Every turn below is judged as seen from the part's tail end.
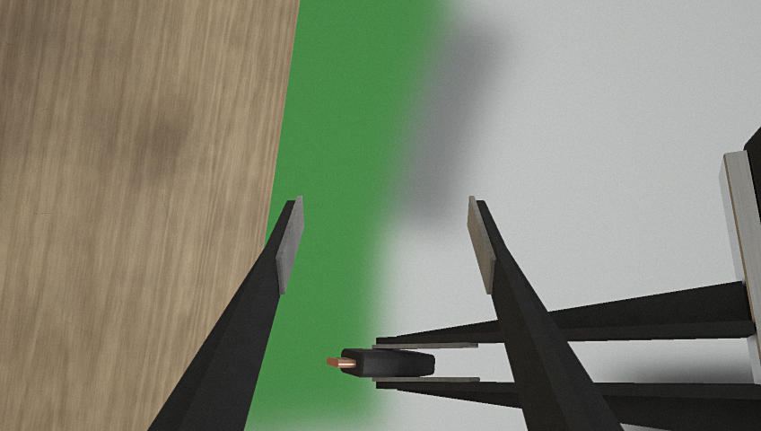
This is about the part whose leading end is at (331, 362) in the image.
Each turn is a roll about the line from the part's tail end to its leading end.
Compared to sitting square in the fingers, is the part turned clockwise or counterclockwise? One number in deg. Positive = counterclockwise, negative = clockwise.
+8.0
